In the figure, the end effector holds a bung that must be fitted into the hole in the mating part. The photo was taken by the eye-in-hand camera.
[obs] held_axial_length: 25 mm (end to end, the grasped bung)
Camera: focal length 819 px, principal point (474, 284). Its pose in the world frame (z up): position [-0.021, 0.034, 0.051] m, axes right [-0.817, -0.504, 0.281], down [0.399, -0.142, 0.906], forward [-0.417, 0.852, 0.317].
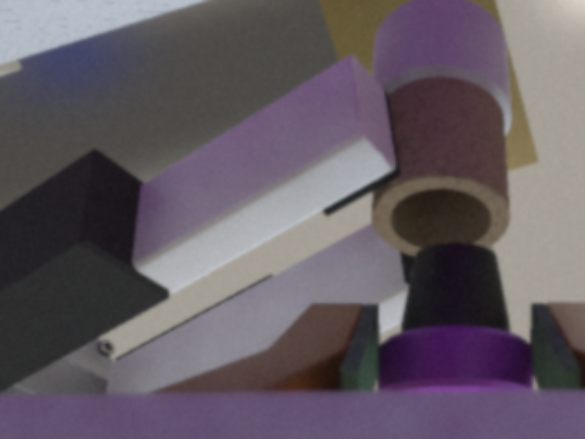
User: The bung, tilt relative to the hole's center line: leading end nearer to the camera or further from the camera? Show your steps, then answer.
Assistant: If it were straight, the bung would be seen about 55° from end-on
It's seen about 70° from end-on
Its back end leans 70 - 55 = 15° further from the camera, so its leading end points nearer to the camera
Answer: nearer
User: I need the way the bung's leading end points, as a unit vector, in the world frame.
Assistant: [-0.50, 0.40, -0.76]
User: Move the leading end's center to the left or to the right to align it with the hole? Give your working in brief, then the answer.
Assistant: Leading end at (455, 257), hole at (441, 221)
Gap along the axis ≈ 13.3 mm
Pushed straight in, it lands at (455, 198)
Its miss has a component of 14.1 px to the right
Scale that way ≈ 5.32 px/mm
Offset = 14.1 / 5.32 = 2.7 mm
Answer: left
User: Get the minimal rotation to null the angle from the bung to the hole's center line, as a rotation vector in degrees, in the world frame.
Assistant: [13, 7, -5]
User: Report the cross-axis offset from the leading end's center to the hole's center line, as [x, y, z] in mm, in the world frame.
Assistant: [1.4, 5.6, 4.4]
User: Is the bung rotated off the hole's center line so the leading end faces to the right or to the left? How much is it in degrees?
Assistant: 1° right
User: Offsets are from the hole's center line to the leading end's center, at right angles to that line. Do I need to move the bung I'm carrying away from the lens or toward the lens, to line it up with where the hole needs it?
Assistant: I need to move it away from the lens.
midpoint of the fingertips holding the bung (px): (455, 334)
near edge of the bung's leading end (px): (456, 242)
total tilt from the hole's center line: 15°
